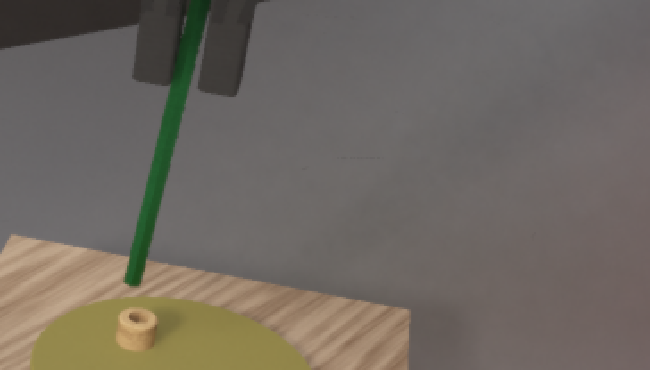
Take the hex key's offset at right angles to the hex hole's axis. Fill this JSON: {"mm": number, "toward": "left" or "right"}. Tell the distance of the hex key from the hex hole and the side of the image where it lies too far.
{"mm": 2.6, "toward": "left"}
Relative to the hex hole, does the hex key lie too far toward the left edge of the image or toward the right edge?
It lies too far toward the left edge.
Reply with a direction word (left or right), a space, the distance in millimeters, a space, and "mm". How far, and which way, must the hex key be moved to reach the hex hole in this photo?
right 2.6 mm
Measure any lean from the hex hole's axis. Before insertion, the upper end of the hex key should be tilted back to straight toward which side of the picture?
Left
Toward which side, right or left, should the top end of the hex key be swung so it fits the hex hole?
left
